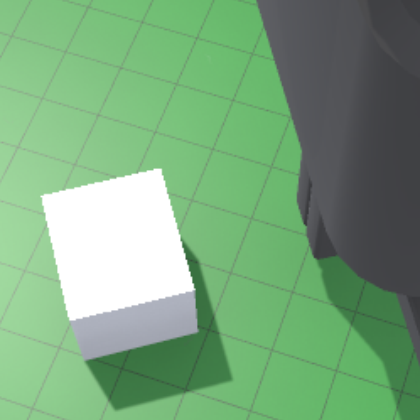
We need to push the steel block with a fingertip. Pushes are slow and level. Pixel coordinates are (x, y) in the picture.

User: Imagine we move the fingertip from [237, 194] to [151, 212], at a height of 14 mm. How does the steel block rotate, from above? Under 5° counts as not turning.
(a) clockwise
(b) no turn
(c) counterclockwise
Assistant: c
